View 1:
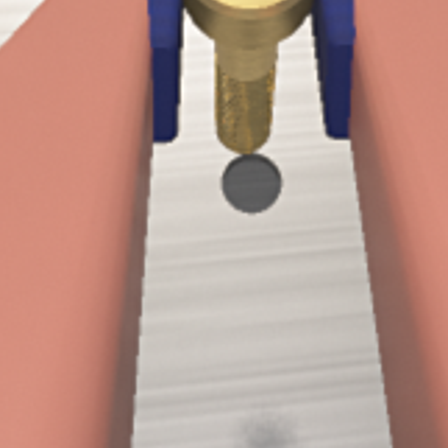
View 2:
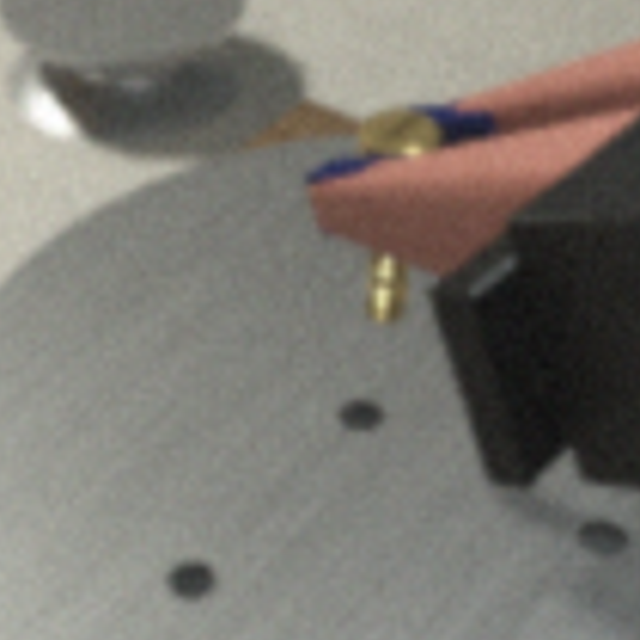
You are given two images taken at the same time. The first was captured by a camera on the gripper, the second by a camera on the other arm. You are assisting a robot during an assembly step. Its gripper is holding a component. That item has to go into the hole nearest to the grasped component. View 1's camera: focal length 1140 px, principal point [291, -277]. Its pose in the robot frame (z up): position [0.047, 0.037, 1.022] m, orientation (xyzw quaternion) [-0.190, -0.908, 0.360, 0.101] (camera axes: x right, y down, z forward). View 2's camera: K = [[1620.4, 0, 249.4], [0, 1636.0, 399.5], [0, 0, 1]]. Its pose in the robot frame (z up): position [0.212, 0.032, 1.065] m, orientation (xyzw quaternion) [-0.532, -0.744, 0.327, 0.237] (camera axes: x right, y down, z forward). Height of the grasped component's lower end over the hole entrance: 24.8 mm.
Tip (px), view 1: [243, 127]
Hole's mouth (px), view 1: [251, 182]
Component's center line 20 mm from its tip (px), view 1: [247, 29]
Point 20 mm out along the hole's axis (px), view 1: [255, 107]
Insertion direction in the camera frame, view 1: [-0.05, 0.69, 0.72]
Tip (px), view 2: [385, 313]
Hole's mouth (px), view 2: [361, 415]
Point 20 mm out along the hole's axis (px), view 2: [367, 320]
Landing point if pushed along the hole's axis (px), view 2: [376, 432]
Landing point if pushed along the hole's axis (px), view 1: [239, 219]

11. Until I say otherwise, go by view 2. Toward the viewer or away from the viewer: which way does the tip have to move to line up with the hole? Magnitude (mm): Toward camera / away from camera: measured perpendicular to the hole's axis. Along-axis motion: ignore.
Away, 4 mm

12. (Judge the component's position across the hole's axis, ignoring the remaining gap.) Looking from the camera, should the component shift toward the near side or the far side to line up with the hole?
Far side
